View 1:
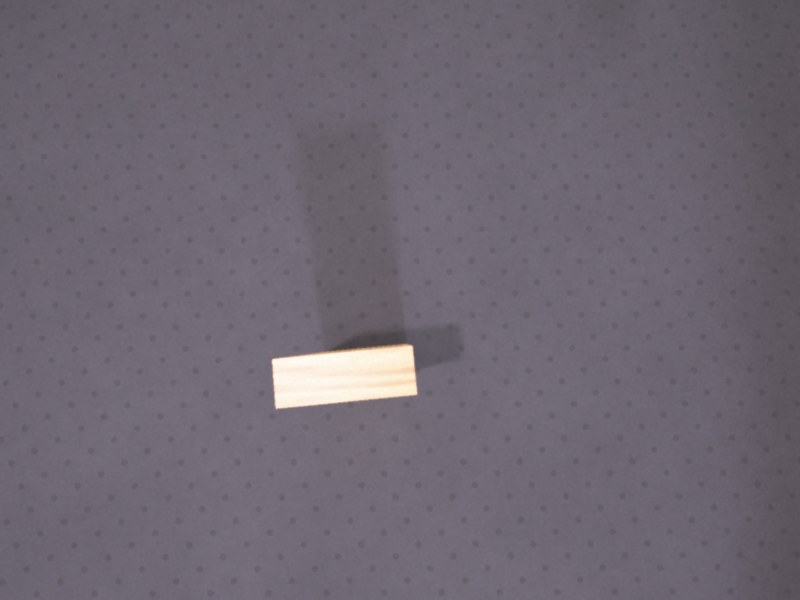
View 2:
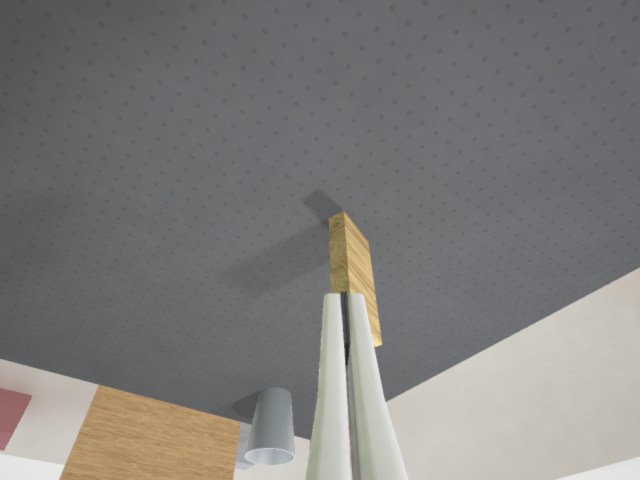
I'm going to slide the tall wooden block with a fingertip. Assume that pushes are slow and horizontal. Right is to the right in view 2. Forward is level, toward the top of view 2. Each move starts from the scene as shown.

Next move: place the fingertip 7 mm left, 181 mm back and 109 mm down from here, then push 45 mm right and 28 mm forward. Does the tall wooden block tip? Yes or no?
Yes

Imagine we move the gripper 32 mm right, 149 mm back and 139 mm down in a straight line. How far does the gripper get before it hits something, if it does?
About 179 mm

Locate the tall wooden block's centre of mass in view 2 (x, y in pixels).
[352, 275]

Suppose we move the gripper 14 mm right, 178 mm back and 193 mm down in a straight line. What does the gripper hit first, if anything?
The tall wooden block

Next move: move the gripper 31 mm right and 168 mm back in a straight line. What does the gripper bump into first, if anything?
Nothing
